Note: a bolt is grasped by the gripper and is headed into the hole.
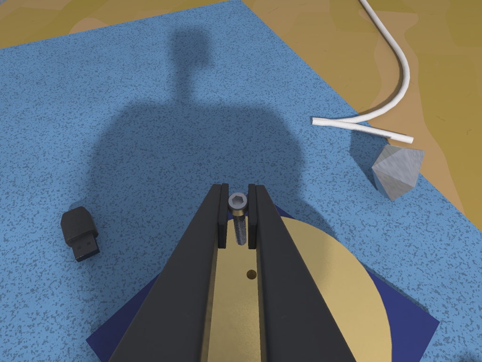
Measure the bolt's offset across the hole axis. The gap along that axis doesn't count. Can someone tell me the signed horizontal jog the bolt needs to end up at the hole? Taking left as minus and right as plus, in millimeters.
+4.2 mm
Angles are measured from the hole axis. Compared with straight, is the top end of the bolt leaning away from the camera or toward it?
Toward
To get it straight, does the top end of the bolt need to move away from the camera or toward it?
Away
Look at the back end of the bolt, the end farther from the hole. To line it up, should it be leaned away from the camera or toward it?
Away
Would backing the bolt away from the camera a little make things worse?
No
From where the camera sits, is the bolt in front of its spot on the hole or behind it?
in front
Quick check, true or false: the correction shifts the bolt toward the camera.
False
